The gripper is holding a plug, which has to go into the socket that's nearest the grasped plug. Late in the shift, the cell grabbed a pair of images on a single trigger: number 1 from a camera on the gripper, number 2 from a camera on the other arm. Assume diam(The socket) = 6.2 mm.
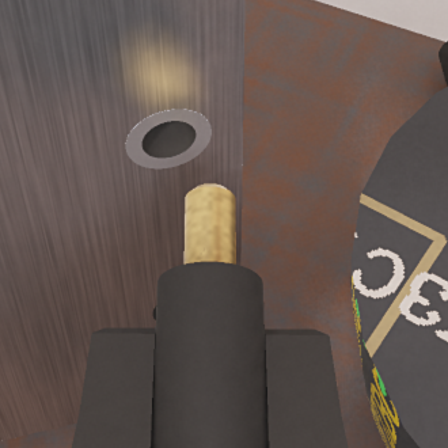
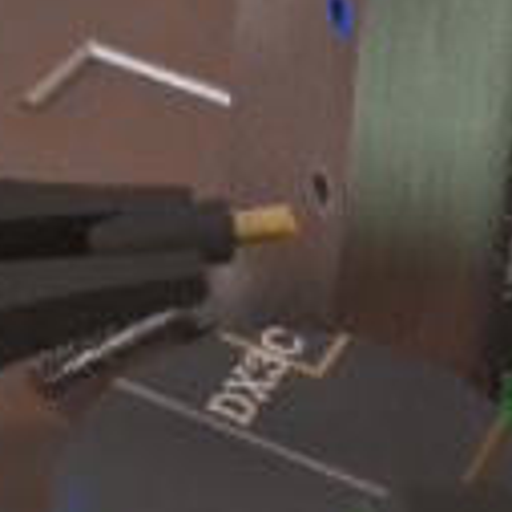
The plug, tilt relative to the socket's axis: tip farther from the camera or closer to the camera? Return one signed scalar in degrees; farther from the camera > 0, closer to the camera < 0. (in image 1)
-5

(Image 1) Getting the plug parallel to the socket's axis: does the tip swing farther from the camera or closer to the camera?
farther

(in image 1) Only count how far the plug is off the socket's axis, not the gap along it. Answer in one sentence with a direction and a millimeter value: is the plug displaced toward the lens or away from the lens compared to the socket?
It is displaced 3 mm away from the lens.

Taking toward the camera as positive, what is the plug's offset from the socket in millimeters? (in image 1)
-3 mm

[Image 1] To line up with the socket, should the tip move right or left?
left

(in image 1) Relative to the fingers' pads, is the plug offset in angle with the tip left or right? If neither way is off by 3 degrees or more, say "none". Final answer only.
none

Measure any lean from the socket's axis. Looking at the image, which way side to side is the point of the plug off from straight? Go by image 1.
Right

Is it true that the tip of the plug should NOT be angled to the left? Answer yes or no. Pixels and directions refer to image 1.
no
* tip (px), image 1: (210, 192)
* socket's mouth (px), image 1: (168, 139)
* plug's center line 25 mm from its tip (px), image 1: (209, 419)
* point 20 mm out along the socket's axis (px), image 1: (213, 289)
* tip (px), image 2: (294, 220)
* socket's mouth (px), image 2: (321, 189)
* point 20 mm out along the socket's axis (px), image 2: (212, 213)
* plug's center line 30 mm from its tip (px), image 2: (118, 245)
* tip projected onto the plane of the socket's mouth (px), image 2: (328, 213)
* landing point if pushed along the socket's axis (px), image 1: (196, 149)

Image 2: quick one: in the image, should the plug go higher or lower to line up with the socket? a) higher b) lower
a
